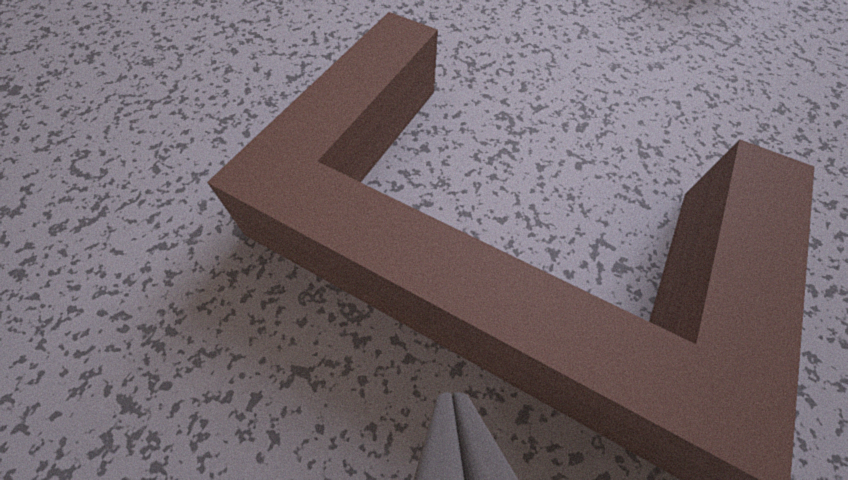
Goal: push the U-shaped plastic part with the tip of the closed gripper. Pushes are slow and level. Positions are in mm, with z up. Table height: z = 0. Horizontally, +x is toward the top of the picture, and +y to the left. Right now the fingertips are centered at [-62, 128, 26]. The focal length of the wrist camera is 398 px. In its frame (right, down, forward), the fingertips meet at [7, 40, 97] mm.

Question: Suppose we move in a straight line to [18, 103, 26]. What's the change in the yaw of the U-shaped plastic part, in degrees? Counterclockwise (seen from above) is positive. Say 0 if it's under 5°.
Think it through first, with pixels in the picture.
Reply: The push goes from [451, 402] to [514, 156].
In the picture, it goes mostly up.
The center of mass is at [495, 233]. Projected to the push's height, it's at [501, 217].
The push's line passes through the center of mass.
Pushing up, through the center of mass, slides it with almost no turn.
Answer: 0

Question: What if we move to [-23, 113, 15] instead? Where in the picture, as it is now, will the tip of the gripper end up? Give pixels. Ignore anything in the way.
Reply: [490, 276]

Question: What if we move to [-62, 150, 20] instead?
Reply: [361, 406]
